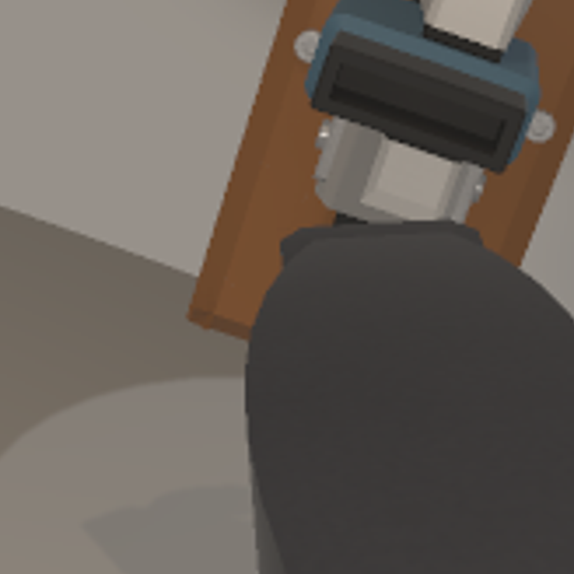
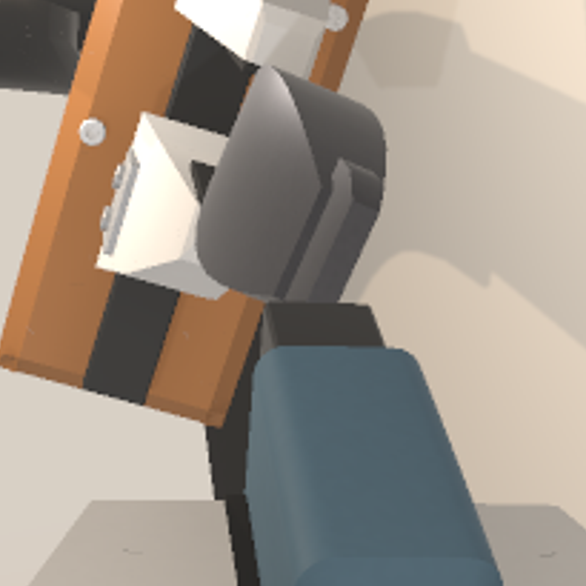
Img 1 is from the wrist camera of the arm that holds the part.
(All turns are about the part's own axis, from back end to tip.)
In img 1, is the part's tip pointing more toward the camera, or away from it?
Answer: away
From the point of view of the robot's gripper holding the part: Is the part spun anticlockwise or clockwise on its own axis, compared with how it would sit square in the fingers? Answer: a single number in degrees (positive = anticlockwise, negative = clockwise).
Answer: 5
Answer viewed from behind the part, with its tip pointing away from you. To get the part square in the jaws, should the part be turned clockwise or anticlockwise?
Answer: clockwise
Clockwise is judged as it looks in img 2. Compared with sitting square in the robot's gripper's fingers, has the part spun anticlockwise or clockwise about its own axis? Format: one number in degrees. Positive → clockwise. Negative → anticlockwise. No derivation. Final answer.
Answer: 5
